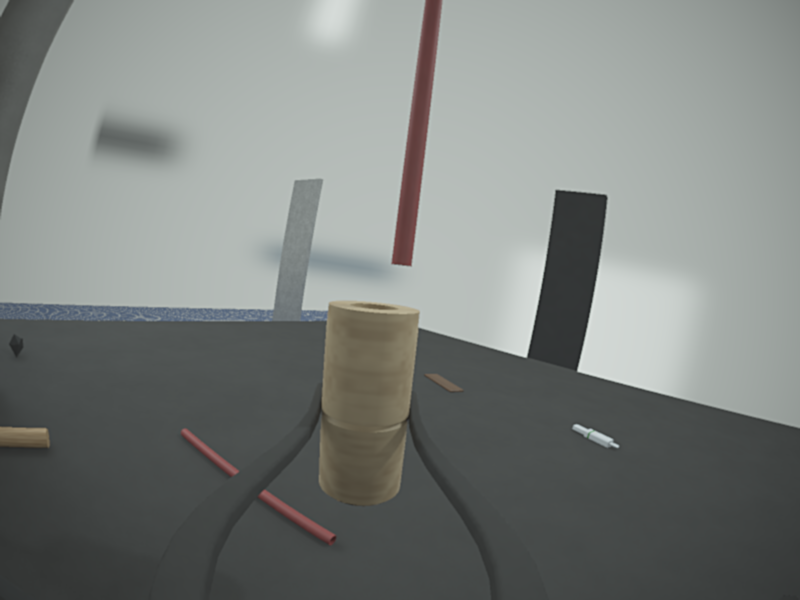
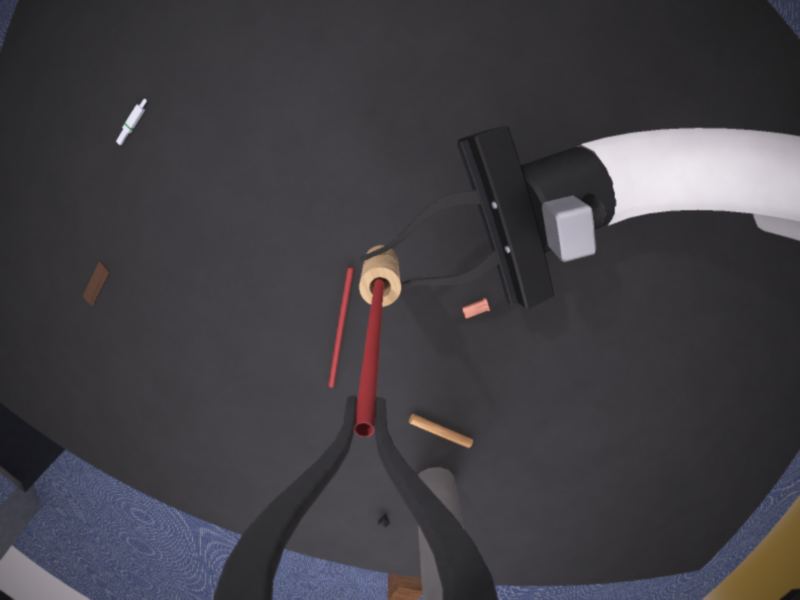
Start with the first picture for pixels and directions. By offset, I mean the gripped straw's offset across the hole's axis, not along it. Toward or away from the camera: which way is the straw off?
Toward the camera
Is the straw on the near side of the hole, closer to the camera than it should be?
Yes
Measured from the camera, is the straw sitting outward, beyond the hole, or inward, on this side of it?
Inward
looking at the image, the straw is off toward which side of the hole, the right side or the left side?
the right side
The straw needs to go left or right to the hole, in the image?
Left
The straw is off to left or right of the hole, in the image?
Right
